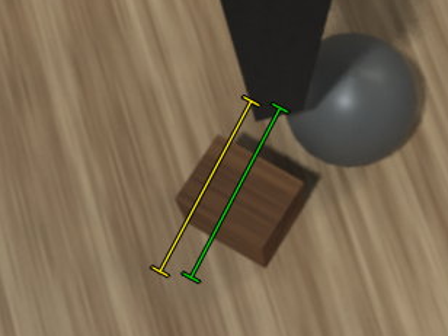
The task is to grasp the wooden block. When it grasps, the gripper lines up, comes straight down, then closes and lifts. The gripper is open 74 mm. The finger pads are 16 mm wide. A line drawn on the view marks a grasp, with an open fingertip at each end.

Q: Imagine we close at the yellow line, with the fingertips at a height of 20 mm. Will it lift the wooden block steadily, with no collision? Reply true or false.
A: true
